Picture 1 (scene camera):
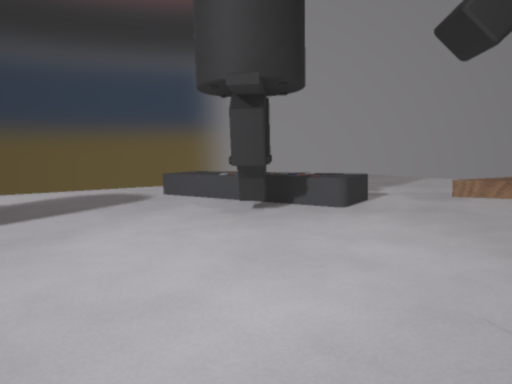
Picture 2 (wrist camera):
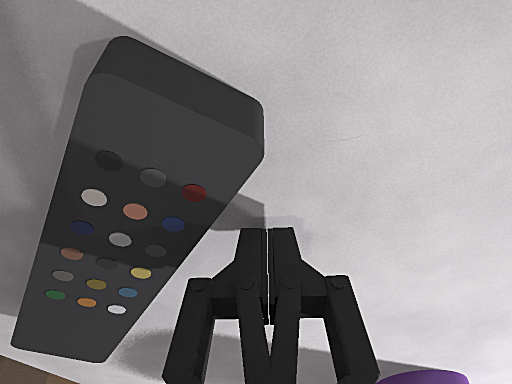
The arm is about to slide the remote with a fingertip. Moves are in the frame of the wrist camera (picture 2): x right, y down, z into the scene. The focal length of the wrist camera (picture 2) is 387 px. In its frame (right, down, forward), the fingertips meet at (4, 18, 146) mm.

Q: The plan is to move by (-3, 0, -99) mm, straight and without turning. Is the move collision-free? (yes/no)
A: yes
